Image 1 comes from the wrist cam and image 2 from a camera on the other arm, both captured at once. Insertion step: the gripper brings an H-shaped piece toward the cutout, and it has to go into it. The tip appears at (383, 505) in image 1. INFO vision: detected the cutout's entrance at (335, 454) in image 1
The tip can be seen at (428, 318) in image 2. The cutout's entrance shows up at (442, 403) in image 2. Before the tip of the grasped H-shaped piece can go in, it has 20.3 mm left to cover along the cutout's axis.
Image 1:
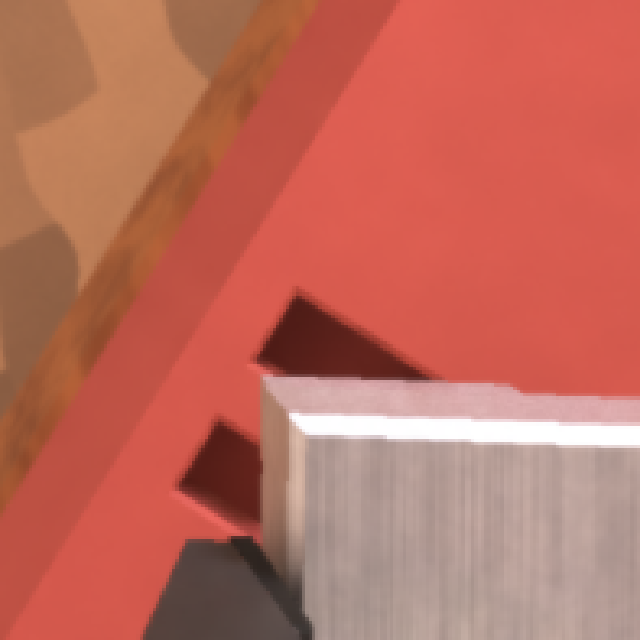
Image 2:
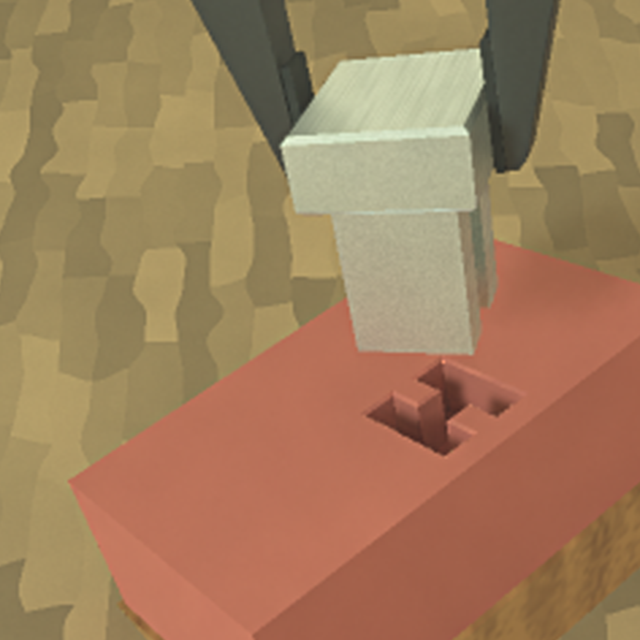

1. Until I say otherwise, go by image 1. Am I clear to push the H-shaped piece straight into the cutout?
Not yet. Turn the H-shaped piece 31° clockwise, as seen from its tail end. Then guide it straight in.
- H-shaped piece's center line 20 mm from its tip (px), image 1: (434, 563)
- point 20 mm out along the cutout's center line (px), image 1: (381, 505)
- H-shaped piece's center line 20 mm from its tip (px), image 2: (415, 223)
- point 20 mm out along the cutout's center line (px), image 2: (429, 319)
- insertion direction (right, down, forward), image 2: [0.25, 0.74, 0.62]
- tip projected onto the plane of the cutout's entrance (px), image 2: (442, 403)
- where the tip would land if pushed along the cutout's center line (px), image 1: (335, 454)
